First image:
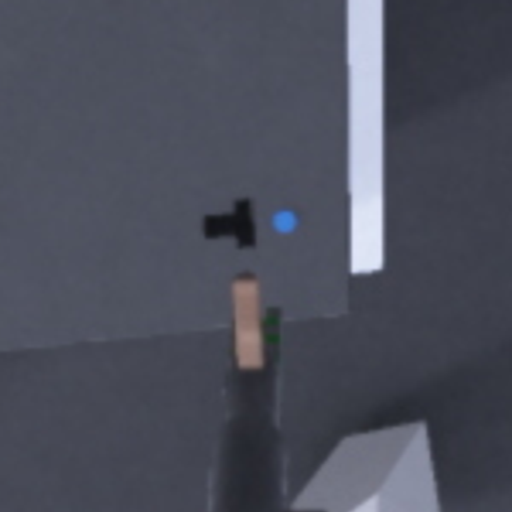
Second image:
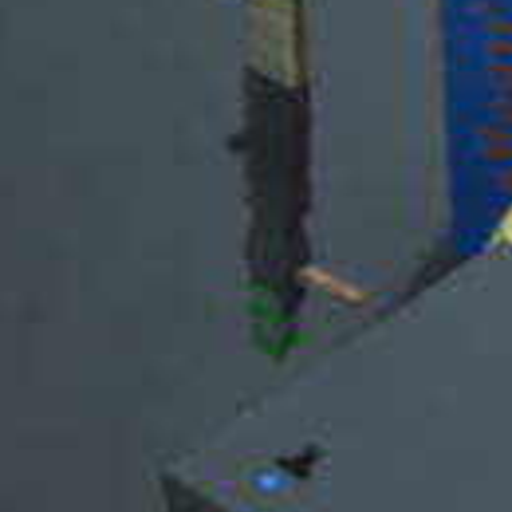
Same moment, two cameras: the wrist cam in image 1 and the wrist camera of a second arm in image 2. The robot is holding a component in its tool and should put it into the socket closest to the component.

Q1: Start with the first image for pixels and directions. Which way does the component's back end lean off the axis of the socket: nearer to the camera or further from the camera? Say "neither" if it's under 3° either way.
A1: neither

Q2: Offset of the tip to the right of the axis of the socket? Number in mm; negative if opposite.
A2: 0.4

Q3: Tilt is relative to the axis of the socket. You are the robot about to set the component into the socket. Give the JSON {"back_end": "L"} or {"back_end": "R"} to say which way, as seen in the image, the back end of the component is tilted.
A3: {"back_end": "L"}

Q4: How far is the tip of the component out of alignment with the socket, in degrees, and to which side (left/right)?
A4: 10 degrees, right

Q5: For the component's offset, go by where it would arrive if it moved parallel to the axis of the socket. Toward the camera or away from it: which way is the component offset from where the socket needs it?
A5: Away

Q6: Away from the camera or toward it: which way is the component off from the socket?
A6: away
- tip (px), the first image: [257, 326]
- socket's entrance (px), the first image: [229, 225]
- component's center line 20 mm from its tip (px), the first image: [248, 478]
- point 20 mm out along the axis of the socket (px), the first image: [257, 342]
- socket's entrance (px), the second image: [302, 461]
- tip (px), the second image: [280, 347]
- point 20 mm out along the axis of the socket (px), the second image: [285, 320]
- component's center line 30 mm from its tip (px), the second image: [276, 85]
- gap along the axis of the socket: 16.2 mm
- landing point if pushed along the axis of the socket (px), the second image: [293, 459]
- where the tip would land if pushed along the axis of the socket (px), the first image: [235, 233]
